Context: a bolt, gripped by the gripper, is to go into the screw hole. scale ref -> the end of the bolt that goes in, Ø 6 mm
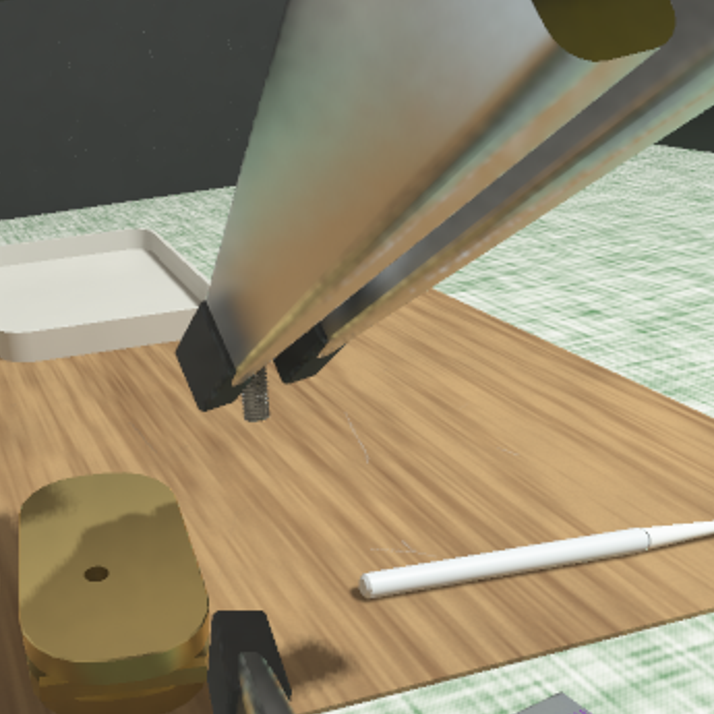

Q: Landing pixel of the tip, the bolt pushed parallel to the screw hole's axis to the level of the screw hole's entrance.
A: (251, 546)

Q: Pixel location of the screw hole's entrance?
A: (96, 574)

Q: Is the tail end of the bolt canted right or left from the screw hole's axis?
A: left

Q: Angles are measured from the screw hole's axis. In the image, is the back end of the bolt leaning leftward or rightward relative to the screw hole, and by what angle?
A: Leftward, 6°

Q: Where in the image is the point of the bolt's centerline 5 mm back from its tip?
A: (254, 396)

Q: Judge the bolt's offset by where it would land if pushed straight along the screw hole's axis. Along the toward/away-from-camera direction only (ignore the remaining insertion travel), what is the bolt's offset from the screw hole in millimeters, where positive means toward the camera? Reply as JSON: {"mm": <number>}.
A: {"mm": -9.6}

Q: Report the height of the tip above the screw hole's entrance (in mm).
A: 35.2

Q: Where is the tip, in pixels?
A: (256, 417)

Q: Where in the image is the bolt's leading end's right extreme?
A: (270, 415)

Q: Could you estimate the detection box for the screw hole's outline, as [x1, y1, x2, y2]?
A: [83, 566, 109, 581]
